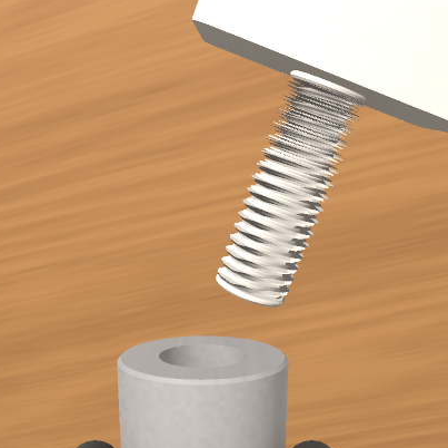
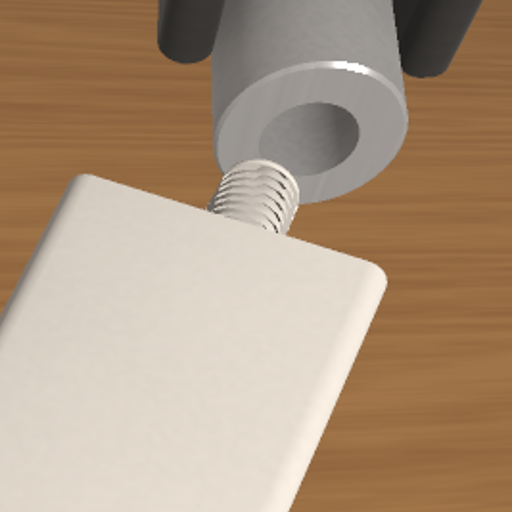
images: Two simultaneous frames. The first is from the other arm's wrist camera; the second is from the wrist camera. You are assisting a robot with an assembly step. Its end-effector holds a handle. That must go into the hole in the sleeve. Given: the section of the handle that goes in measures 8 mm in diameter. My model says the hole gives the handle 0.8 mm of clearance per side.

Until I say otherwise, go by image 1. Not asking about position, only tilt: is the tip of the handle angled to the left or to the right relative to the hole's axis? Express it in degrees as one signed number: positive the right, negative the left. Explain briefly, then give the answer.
Tip at [249, 291]
20 mm back along its center line: [324, 99]
If it were straight, that would be at [252, 87]
The difference has a component of 70.3 px to the right
At about 10.43 px/mm, that's 70.3 / 10.43 = 6.7 mm
Its tail end leans asin(6.7 / 20) = 20° that way, so its tip points to the left
Answer: -20
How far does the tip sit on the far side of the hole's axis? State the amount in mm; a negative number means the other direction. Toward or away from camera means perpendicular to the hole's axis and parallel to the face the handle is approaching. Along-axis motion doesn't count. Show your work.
Image 1: tip at [249, 291], hole at [203, 355]
Image 2: tip at [259, 192], hole at [308, 140]
Let g be the gap along the axis, d the offset away from image 1's camera, and s the offset to the right in image 1
s ≈ 4.9 mm
In image 1 it looks 6.7 mm out along the axis: 0.96 g + 0.26 d - 0.01 s = 6.7
In image 2 it looks 4.0 mm out along the axis: 0.69 g + 0.68 d - 0.24 s = 4.0
Solving: g = 6.9 mm, d = 0.7 mm
Answer: +0.7
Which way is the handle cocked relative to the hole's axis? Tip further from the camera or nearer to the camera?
further
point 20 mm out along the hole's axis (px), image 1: [201, 161]
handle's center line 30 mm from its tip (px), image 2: [160, 403]
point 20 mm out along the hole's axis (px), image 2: [321, 299]
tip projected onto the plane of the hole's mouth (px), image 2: [257, 141]
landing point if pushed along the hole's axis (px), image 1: [248, 353]
